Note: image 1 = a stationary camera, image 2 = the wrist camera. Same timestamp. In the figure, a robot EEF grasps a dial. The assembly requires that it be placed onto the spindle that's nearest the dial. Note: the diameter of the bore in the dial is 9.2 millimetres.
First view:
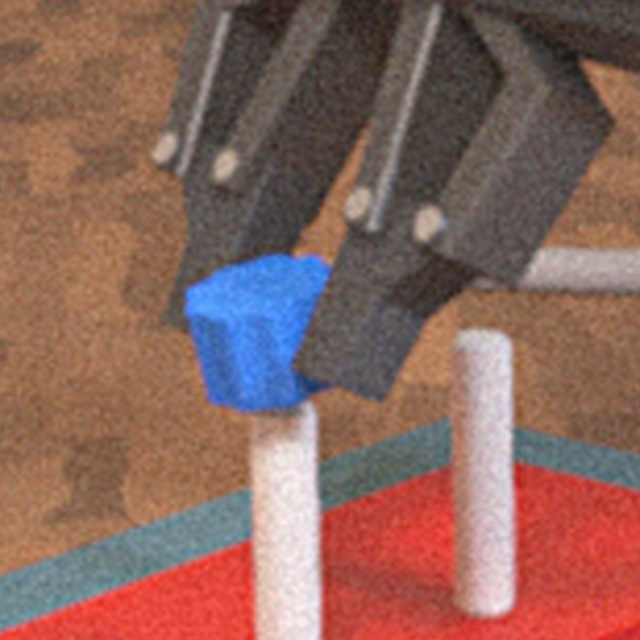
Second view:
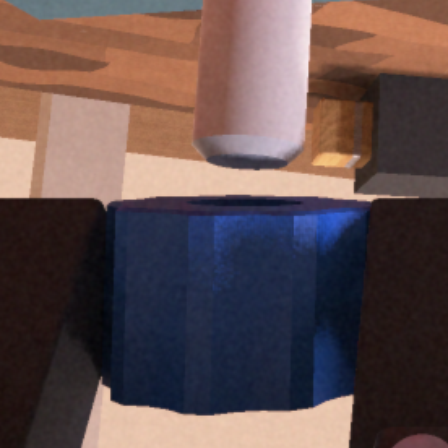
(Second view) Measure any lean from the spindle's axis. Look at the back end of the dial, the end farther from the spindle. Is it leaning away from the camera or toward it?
Away

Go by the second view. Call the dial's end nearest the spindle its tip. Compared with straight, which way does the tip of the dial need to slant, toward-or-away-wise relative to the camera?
Away from the camera

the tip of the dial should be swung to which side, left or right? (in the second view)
right

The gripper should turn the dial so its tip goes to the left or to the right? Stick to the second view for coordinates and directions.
So the tip goes to the right.

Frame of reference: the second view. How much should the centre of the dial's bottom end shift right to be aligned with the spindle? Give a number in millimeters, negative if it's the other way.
-0.1

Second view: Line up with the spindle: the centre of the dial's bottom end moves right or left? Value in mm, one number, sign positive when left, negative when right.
0.1

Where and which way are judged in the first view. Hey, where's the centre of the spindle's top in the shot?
(282, 401)

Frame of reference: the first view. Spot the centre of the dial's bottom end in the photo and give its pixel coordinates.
(281, 378)

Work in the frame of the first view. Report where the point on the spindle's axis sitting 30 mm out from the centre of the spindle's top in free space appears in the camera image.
(276, 191)

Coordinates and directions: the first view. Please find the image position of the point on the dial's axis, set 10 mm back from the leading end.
(266, 313)

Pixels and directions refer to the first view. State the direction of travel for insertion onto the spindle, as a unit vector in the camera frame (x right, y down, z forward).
[0.00, 0.97, 0.23]

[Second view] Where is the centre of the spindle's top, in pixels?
(247, 162)

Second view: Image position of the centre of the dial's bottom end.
(245, 202)

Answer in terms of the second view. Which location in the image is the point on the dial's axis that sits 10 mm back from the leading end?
(242, 328)

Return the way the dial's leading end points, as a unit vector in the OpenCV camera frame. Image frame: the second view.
[0.02, -1.00, 0.03]

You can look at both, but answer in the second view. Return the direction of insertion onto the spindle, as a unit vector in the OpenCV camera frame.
[0.01, -0.97, 0.26]

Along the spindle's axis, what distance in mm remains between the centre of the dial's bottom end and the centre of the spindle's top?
3.3 mm

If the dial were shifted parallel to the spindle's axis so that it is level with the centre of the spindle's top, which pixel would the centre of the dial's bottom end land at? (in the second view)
(248, 162)

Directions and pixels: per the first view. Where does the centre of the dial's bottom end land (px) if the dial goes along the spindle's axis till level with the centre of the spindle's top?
(282, 401)
